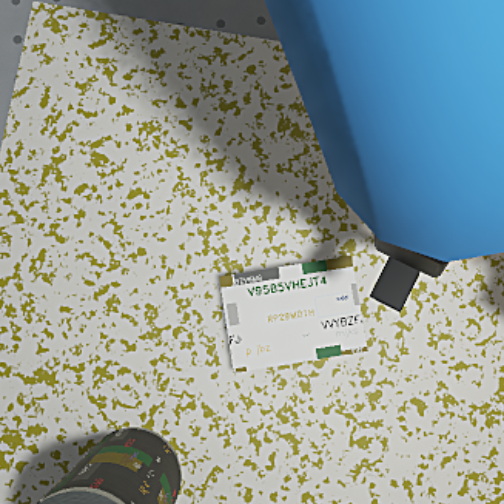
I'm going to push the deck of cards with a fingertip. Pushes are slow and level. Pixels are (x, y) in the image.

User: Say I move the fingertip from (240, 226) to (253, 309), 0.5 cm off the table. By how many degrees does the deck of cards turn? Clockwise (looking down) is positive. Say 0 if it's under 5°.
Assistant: -29
